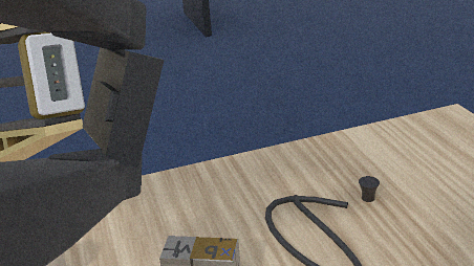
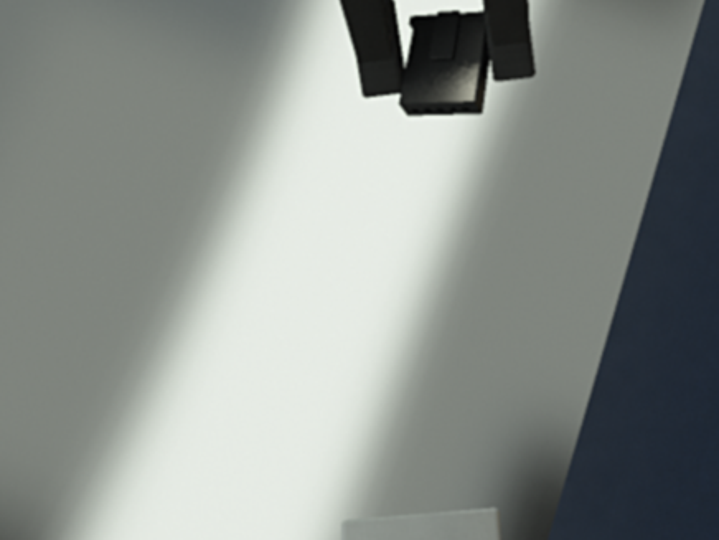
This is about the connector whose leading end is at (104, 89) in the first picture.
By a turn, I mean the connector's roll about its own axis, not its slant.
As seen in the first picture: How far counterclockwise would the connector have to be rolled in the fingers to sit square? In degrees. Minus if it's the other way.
8.7
